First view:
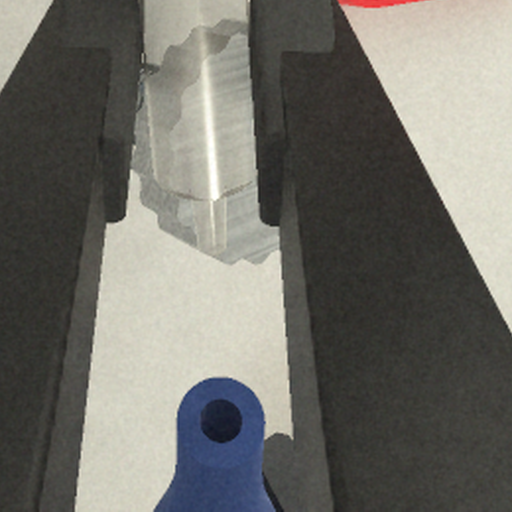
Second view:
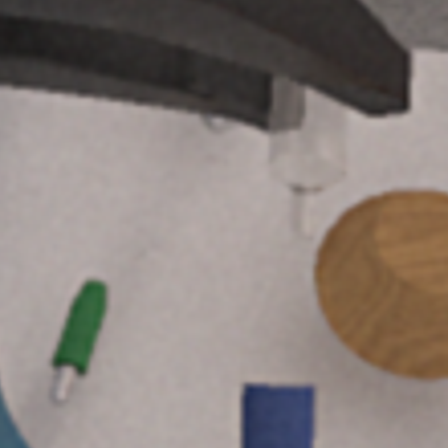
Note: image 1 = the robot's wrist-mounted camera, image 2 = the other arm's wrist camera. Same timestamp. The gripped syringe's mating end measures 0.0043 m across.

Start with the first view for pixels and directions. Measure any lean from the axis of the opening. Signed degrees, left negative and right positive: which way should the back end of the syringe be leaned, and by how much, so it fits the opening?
+6°
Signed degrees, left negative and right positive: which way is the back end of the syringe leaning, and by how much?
-6°
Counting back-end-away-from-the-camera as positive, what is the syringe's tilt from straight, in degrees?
11 degrees
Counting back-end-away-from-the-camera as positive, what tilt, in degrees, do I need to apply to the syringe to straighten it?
-11 degrees
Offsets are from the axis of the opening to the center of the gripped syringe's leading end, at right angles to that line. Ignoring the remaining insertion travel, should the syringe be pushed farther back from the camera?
No.
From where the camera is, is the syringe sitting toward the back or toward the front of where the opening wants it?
back
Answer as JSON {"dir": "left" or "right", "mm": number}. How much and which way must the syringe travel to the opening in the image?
{"dir": "right", "mm": 2}
